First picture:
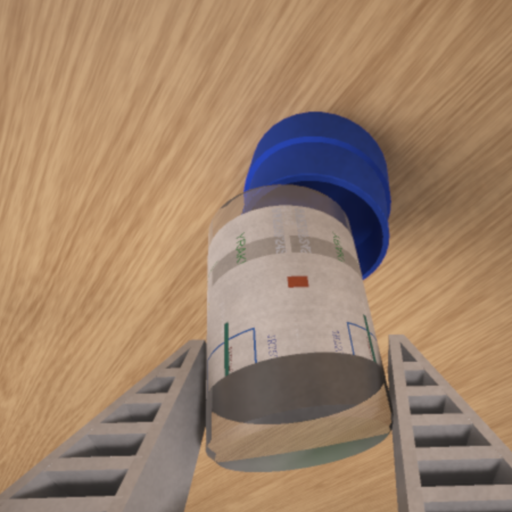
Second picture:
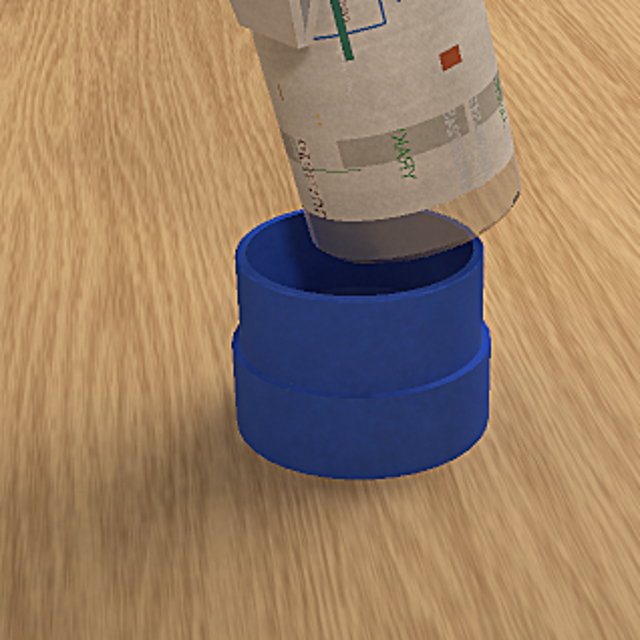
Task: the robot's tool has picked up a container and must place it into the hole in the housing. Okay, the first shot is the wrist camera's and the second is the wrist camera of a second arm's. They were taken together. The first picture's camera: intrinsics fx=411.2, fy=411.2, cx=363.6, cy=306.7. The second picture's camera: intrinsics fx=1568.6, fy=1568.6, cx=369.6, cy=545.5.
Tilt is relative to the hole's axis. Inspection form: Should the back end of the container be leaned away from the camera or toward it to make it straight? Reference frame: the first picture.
The back end should be leaned 7.0° toward the camera.

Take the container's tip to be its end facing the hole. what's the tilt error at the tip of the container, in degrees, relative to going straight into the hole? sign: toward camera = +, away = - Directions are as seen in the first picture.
+7.0°

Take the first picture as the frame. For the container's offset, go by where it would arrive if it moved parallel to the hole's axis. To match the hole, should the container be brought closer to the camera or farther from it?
Farther

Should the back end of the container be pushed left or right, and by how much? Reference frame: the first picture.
Left, 11.4°

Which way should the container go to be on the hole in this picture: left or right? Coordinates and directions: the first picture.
right

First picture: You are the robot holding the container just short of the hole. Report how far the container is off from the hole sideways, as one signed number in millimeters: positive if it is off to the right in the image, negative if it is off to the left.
-11.9 mm
